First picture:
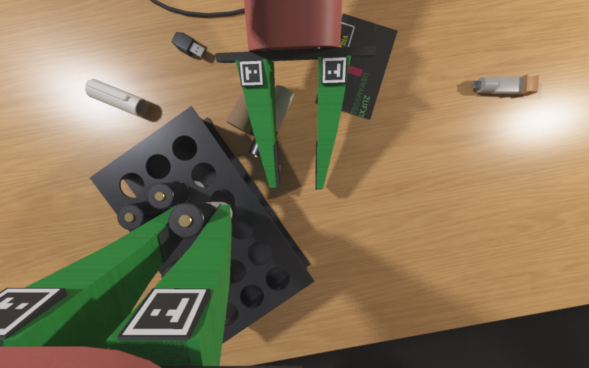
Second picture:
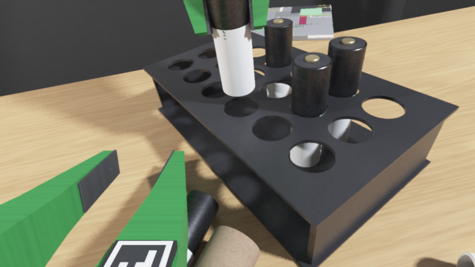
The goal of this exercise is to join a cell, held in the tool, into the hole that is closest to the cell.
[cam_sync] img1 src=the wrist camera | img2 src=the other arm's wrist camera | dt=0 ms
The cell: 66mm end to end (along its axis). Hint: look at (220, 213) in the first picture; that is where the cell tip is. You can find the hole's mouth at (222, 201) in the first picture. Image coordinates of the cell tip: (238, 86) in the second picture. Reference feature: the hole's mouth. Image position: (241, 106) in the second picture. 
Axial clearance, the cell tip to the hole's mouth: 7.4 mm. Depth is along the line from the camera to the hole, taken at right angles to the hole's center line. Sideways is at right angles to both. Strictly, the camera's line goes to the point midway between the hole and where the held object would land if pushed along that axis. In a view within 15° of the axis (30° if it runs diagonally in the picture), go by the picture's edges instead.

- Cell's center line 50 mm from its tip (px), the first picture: (196, 218)
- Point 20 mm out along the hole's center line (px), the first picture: (215, 204)
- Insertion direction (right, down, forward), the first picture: [-0.01, -0.05, 1.00]
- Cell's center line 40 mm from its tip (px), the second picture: (229, 16)
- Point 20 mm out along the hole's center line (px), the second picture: (237, 74)
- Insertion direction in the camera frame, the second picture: [0.11, 0.76, 0.64]
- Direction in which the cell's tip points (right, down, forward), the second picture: [0.11, 0.69, 0.72]
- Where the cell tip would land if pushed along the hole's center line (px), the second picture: (240, 97)
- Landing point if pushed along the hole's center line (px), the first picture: (223, 212)
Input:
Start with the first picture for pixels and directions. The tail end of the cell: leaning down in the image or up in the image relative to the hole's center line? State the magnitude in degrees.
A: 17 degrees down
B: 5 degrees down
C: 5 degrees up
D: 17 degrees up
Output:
C
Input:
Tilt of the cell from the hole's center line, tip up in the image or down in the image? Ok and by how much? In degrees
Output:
Down, 5 degrees
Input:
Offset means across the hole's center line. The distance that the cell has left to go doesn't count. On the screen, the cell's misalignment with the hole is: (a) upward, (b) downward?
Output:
(b) downward
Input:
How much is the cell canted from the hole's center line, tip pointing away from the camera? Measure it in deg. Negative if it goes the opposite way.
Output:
3
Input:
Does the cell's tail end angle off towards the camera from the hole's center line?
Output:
Yes
